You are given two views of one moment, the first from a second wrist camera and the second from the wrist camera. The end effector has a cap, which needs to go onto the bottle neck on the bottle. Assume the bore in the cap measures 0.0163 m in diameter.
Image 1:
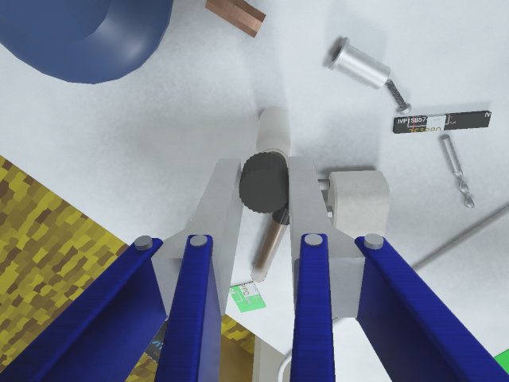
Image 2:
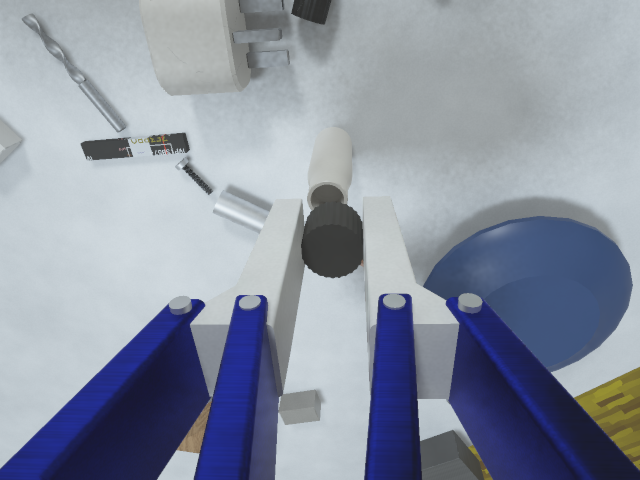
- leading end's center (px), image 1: (265,173)
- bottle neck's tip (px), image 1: (272,163)
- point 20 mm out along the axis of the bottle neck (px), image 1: (272,183)
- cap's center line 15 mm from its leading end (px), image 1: (264,190)
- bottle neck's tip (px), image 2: (327,200)
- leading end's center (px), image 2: (333,227)
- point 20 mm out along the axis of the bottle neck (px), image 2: (324,225)
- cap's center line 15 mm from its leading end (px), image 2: (332,250)
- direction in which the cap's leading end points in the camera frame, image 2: [0.06, -0.50, 0.86]
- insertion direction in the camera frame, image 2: [0.06, -0.51, 0.86]
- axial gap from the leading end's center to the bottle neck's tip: 16.3 mm
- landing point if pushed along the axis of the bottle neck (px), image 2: (335,207)
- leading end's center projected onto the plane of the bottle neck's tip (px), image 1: (266,157)
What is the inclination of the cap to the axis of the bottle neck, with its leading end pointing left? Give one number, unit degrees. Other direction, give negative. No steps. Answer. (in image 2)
0
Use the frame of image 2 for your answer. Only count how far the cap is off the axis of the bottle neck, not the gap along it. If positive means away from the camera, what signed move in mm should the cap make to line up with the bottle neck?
-2.7 mm
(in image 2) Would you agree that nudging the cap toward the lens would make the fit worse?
No
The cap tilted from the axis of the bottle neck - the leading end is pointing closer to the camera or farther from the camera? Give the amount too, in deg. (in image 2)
0°
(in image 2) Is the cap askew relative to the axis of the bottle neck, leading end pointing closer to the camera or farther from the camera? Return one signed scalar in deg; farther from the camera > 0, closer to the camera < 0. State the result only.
0
